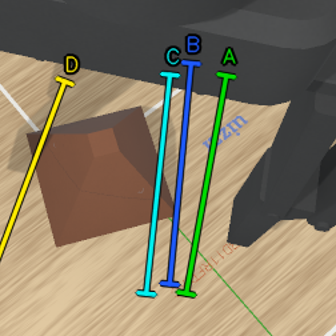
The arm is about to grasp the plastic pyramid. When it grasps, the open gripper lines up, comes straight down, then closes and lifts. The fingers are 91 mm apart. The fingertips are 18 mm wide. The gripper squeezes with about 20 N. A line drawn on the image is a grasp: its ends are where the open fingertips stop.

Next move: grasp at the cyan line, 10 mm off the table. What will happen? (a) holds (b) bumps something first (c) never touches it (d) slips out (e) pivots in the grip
d
